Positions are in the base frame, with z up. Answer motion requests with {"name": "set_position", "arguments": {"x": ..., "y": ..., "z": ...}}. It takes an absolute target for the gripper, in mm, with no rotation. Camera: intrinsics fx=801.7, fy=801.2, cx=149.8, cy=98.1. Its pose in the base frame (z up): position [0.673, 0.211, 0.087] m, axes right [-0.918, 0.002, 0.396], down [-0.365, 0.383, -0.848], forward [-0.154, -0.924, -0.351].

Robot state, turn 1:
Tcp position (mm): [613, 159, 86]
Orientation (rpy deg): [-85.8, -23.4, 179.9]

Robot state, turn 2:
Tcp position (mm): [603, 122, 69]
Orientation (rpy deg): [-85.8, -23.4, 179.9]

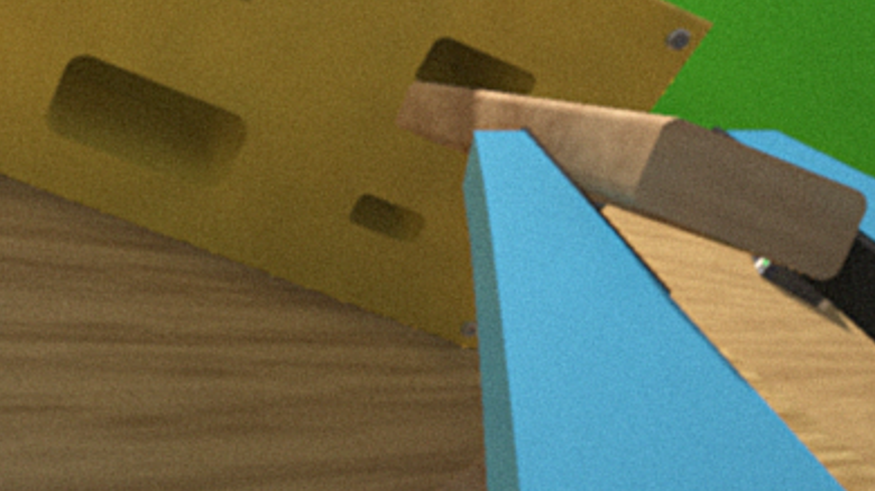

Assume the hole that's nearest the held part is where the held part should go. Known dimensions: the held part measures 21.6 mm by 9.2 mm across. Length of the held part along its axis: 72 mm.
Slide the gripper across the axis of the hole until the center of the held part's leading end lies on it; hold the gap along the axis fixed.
{"name": "set_position", "arguments": {"x": 597, "y": 122, "z": 75}}

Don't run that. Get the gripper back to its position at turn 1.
{"name": "set_position", "arguments": {"x": 613, "y": 159, "z": 86}}

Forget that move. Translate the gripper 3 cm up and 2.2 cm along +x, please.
{"name": "set_position", "arguments": {"x": 625, "y": 122, "z": 99}}
